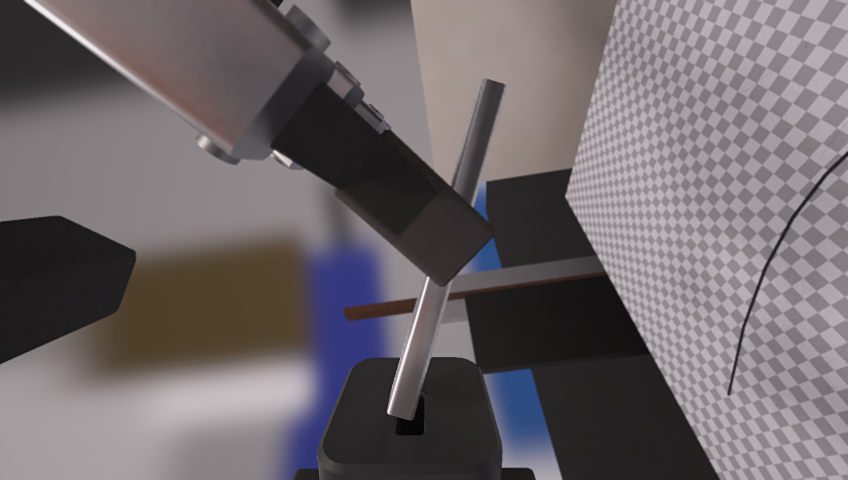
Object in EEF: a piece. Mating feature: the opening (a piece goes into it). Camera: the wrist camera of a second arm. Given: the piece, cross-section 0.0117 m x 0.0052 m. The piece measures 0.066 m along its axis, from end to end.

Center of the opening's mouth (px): [411, 410]
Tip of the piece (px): [401, 402]
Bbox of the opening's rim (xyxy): [394, 390, 424, 432]
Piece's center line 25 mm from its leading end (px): [435, 284]
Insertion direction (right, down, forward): [0.00, 0.98, 0.20]
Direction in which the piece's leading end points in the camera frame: [-0.28, 0.96, -0.04]
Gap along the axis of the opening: 2.1 mm
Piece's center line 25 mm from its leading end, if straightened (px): [398, 285]
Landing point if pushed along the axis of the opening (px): [401, 411]
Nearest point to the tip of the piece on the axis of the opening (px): [411, 401]
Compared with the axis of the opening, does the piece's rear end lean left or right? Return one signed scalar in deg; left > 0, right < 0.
-17.3
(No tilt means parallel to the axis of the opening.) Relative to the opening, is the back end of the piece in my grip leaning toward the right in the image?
Yes
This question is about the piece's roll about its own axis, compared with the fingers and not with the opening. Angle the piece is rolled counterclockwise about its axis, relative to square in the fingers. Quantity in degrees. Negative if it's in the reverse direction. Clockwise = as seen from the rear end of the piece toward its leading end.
-1.9
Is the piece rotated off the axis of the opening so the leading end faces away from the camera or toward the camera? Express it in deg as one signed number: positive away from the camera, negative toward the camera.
-12.3
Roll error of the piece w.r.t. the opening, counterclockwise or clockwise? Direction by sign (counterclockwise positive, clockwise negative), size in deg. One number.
0.0
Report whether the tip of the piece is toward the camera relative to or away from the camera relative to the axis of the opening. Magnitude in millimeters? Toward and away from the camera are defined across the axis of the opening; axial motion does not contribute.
0.2 mm toward
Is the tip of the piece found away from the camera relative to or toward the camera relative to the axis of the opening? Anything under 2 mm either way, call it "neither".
neither
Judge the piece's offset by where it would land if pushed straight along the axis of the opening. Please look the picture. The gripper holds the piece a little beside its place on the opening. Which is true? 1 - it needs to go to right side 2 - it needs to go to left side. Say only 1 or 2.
1
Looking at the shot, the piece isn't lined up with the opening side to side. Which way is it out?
Left
